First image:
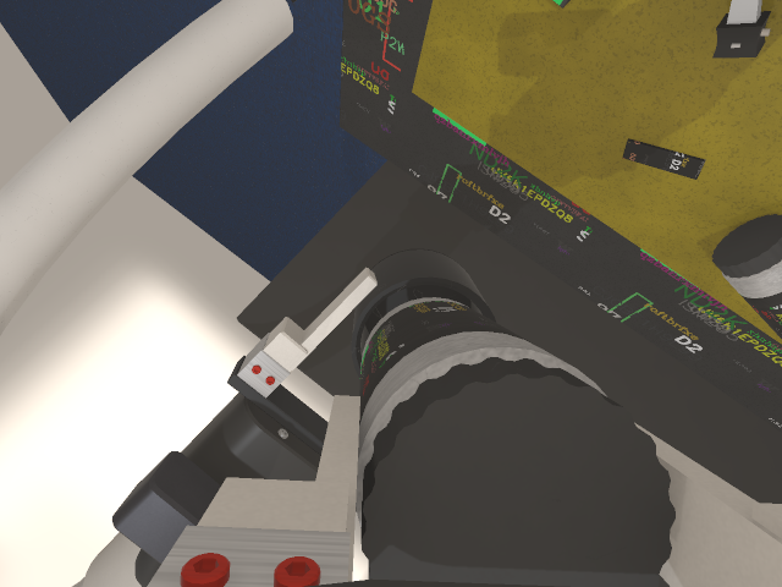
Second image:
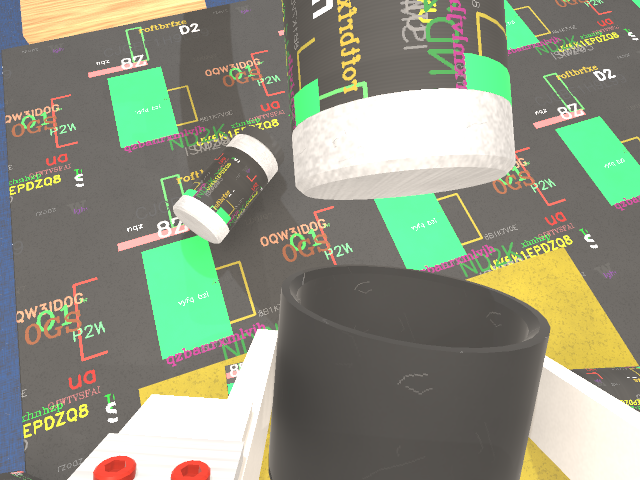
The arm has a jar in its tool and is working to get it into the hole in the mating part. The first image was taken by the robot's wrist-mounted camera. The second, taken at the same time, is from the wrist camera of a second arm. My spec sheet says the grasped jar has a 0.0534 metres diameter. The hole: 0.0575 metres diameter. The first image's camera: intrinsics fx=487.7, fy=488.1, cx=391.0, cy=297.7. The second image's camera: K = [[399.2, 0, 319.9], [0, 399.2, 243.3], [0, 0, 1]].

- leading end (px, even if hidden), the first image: (430, 366)
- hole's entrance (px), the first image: (425, 348)
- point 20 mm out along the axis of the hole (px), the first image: (430, 370)
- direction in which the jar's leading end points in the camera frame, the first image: [-0.05, -0.10, 0.99]
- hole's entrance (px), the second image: (407, 295)
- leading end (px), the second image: (400, 187)
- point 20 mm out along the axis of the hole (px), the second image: (417, 219)
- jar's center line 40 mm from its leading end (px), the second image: (388, 31)
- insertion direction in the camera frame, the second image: [-0.09, 0.98, 0.18]
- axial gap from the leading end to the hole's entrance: 27.6 mm
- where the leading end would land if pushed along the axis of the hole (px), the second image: (387, 290)
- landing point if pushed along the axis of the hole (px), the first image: (424, 336)
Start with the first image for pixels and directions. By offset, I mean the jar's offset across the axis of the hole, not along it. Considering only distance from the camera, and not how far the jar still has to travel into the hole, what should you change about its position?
Move it farther from the camera
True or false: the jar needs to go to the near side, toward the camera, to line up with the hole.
False
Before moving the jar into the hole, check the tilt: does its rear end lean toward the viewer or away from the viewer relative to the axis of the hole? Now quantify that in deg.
toward, 13°
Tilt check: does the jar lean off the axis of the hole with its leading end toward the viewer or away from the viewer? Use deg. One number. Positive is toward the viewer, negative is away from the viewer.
-13
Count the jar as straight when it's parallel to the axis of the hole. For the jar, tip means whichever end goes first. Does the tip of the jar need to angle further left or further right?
Further right
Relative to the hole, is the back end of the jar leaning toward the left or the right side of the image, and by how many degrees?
Toward the right side, 4 degrees
